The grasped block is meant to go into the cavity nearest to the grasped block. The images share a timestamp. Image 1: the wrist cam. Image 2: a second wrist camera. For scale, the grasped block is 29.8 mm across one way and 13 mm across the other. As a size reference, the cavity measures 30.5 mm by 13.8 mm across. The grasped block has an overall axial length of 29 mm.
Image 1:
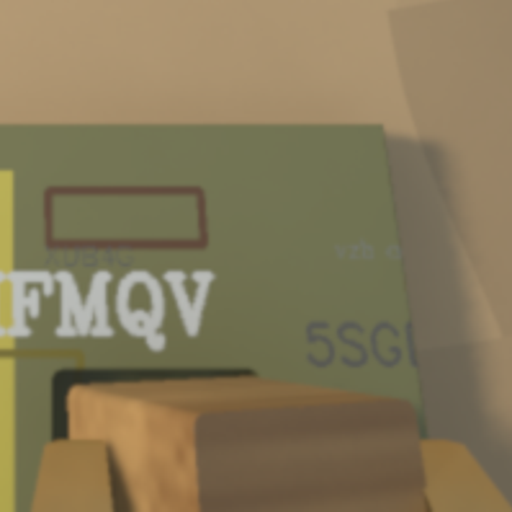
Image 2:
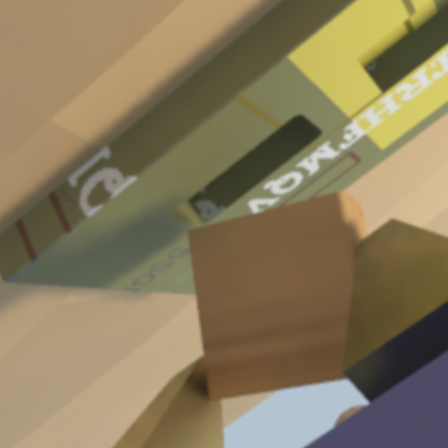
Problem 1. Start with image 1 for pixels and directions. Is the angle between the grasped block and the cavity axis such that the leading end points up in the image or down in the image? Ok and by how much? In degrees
Down, 1°
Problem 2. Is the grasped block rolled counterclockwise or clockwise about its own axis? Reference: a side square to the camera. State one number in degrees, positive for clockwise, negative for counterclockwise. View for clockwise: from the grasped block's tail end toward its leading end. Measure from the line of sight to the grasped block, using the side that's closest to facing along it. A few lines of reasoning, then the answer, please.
Across its leading end, its midline runs from (166, 380) to (173, 493)
Square to the camera, that would run from (177, 381) to (162, 492)
So it's rolled about 15° counterclockwise
So: -15
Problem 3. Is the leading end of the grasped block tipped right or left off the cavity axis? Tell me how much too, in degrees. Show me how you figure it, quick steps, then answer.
Leading end at (170, 435)
20 mm back along its center line: (264, 461)
If it were straight, that would be at (199, 468)
The difference has a component of 68.1 px right
At about 8.83 px/mm, that's 68.1 / 8.83 = 7.7 mm
Its tail end leans asin(7.7 / 20) = 23° that way, so its leading end points left
So: Left, 23°
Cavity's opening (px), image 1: (158, 422)
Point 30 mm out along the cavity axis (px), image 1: (199, 468)
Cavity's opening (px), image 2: (248, 173)
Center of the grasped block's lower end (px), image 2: (274, 216)
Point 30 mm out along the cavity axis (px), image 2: (334, 312)
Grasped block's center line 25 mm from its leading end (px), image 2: (298, 359)
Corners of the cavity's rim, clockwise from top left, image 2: (166, 216), (299, 112), (325, 132), (204, 226)
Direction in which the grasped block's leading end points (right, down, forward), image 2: [-0.17, -0.95, 0.28]
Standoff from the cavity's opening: 9.9 mm
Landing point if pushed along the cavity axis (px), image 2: (247, 173)
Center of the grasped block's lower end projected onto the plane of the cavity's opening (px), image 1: (158, 423)
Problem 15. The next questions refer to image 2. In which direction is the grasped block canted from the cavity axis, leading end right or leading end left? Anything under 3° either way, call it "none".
Right
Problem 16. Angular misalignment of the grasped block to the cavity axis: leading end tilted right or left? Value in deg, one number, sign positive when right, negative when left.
22
